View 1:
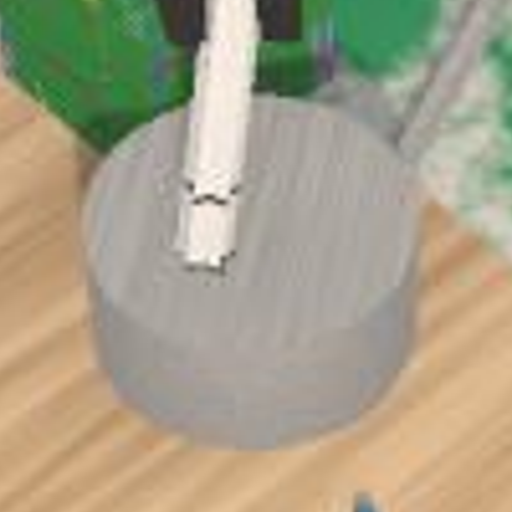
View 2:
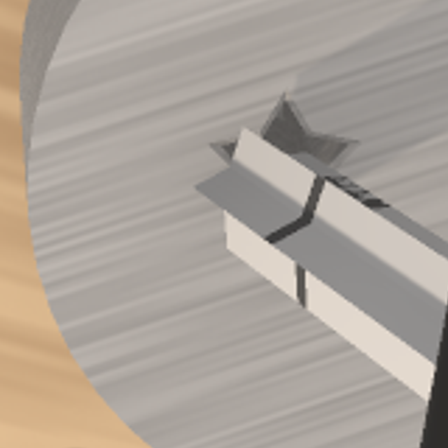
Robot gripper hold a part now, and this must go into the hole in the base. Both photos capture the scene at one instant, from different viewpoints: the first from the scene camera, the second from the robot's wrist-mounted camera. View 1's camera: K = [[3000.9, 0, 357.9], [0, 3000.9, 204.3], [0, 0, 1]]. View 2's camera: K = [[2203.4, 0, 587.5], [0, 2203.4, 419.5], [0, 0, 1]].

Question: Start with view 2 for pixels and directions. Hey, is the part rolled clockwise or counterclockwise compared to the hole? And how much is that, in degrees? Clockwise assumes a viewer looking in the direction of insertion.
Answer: 10° counterclockwise

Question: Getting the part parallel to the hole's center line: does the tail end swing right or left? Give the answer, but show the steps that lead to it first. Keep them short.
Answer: Tip at [253, 188]
30 mm back along its center line: [394, 286]
If it were straight, that would be at [293, 301]
The difference has a component of 100.2 px right
At about 11.42 px/mm, that's 100.2 / 11.42 = 8.8 mm
Its tail end leans asin(8.8 / 30) = 17° that way, so its tip points left
=> Left

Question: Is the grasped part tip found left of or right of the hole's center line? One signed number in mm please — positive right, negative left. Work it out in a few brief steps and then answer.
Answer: Tip at [253, 188], hole at [285, 166]
Gap along the axis ≈ 4.0 mm
Pushed straight in, it lands at [249, 175]
Its miss has a component of 37.2 px left
Scale that way ≈ 9.98 px/mm
Offset = 37.2 / 9.98 = 3.7 mm
=> -3.7

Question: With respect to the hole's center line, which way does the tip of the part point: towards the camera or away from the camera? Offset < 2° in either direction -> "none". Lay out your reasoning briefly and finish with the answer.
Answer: Tip at [253, 188]
30 mm back along its center line: [394, 286]
If it were straight, that would be at [293, 301]
The difference has a component of 27.4 px away from the camera
At about 10.49 px/mm, that's 27.4 / 10.49 = 2.6 mm
Its tail end leans asin(2.6 / 30) = 5° that way, so its tip points towards the camera
=> Towards
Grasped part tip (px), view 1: [203, 253]
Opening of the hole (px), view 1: [209, 253]
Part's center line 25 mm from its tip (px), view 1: [214, 160]
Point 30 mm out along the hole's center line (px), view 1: [203, 165]
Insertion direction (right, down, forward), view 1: [0.00, 0.66, 0.75]
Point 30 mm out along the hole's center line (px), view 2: [328, 273]
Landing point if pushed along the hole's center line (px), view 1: [204, 265]
